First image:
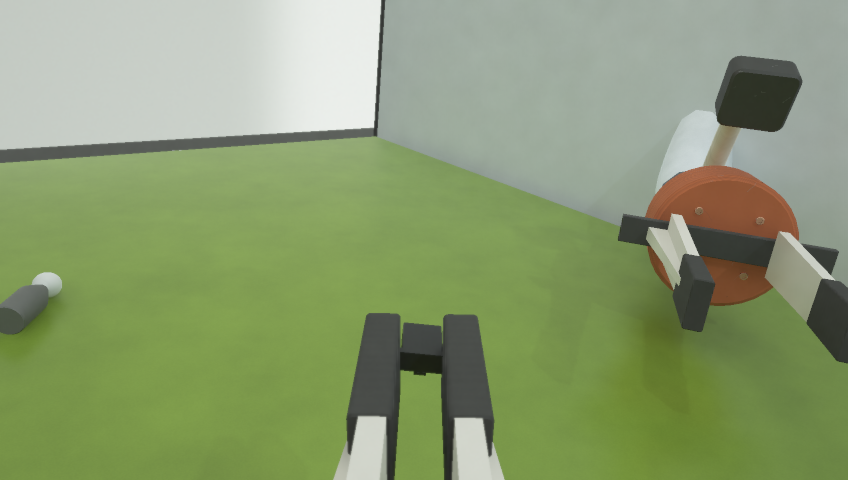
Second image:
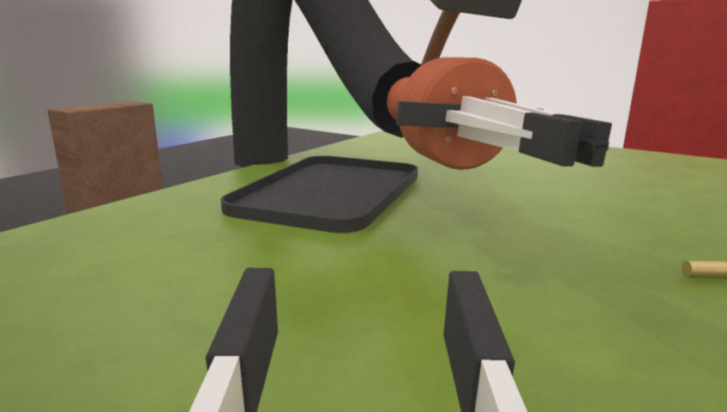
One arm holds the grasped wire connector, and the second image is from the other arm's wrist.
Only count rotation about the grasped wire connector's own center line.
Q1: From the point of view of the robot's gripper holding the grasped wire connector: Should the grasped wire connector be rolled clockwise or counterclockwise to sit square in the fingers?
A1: Counterclockwise
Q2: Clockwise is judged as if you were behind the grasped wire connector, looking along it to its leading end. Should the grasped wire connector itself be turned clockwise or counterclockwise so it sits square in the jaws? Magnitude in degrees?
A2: Counterclockwise, 5°
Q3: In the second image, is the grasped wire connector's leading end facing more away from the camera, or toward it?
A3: Toward
